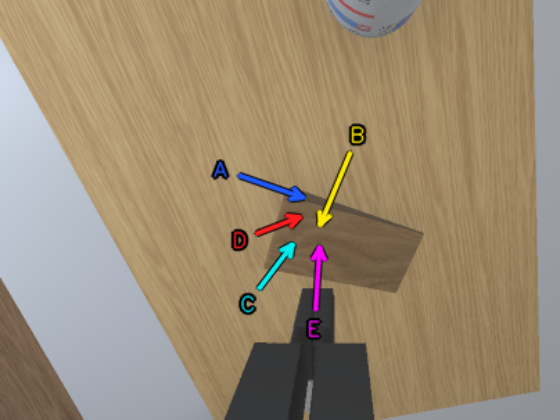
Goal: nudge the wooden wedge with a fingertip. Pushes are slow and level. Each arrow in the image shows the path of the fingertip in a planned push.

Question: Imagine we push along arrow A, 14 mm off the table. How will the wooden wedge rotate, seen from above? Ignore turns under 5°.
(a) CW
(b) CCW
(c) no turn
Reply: a
